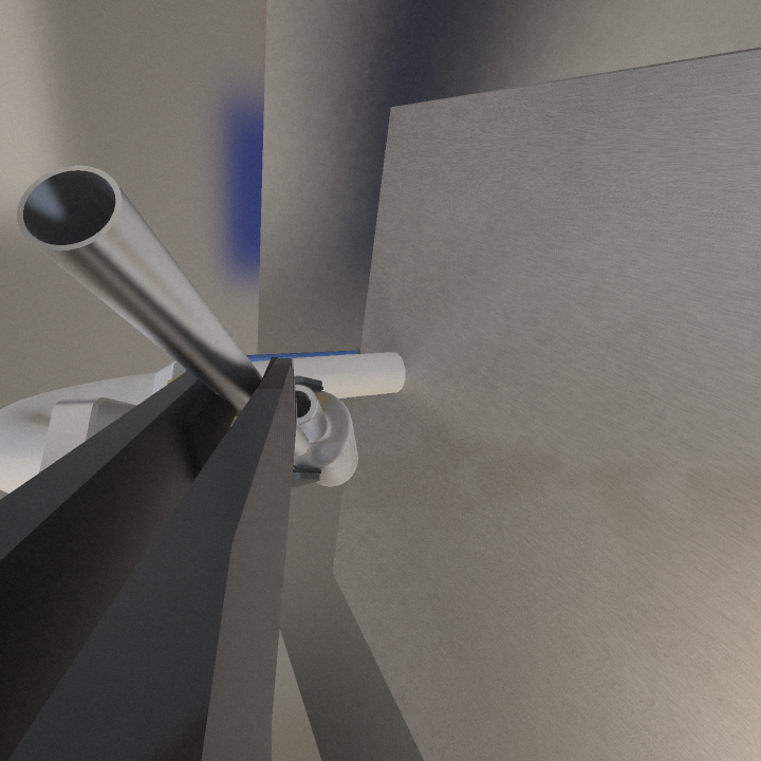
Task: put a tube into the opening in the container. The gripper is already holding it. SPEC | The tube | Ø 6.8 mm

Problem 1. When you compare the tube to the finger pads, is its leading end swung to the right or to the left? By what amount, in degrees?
0 deg

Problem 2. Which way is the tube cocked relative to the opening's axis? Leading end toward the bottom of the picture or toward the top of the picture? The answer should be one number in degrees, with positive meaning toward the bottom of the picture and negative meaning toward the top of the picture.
0

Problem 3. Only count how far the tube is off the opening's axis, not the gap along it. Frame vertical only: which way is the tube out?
Toward the bottom

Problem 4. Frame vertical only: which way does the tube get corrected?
Toward the top

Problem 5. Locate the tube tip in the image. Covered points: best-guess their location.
(297, 443)

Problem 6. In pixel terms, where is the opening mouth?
(296, 404)

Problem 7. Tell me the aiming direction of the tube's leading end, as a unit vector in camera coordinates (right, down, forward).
[-0.03, 0.30, 0.95]

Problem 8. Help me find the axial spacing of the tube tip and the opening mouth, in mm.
1 mm

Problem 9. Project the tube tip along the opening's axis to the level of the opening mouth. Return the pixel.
(298, 444)

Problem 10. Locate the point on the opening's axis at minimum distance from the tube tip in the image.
(295, 403)
